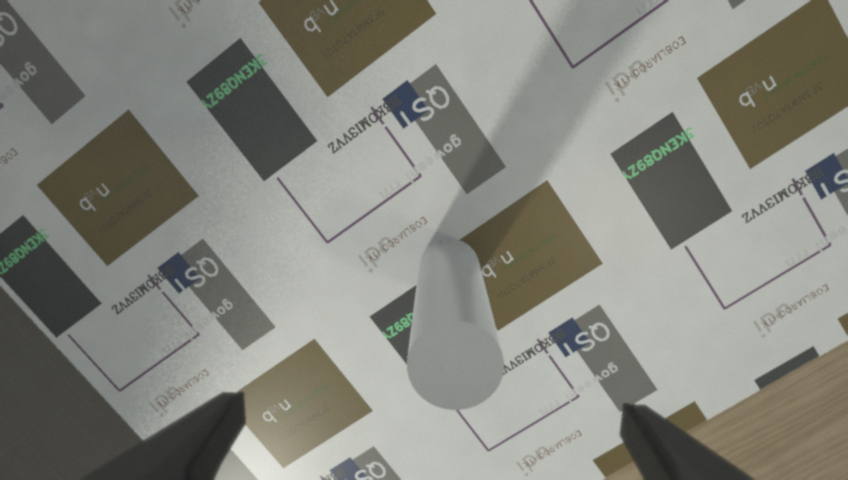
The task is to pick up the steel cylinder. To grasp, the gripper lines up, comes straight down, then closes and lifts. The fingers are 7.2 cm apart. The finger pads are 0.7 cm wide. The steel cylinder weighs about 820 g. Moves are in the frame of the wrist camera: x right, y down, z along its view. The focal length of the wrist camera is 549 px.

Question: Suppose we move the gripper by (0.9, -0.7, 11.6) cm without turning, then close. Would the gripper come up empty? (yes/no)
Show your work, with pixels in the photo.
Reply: Open fingertips: (359, 302) and (538, 307)
Their height above the table: 8.4 cm
Way in: clear.
The fingers overlap it by 3.5 cm from their tips.
Width at the pads: 3.1 cm
Once gripped, the pads press on it head-on.
Weight: about 820 g
Center of mass: (451, 305), 1.0 cm horizontally from the middle of where it's gripped
The pads can hold that.
Answer: no

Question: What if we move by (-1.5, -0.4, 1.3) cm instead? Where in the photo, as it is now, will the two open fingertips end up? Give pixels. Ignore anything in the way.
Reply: (197, 372) and (530, 381)

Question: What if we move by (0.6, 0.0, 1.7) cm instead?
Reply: (295, 384) and (618, 393)
